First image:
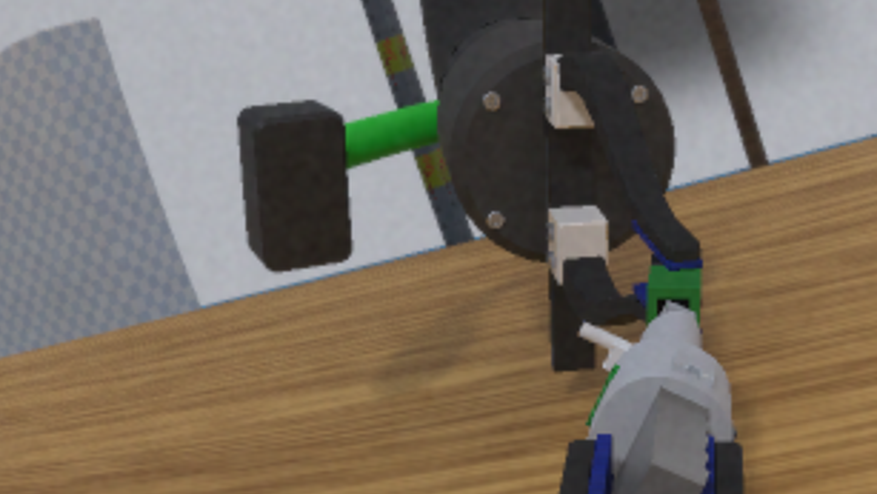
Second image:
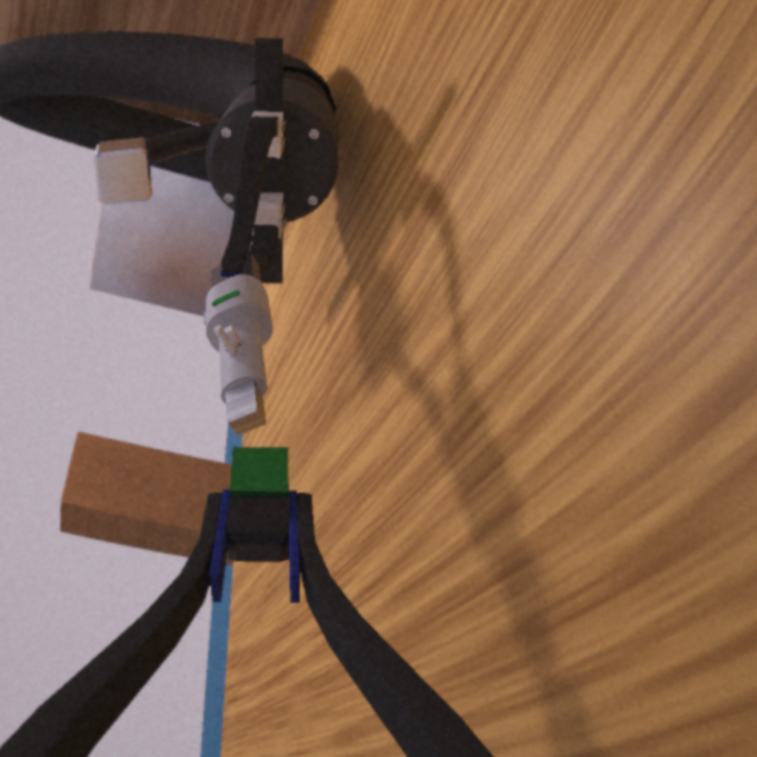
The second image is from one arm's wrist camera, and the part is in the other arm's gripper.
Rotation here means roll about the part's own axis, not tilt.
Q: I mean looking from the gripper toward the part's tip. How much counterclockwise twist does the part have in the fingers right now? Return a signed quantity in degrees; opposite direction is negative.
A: -25.0
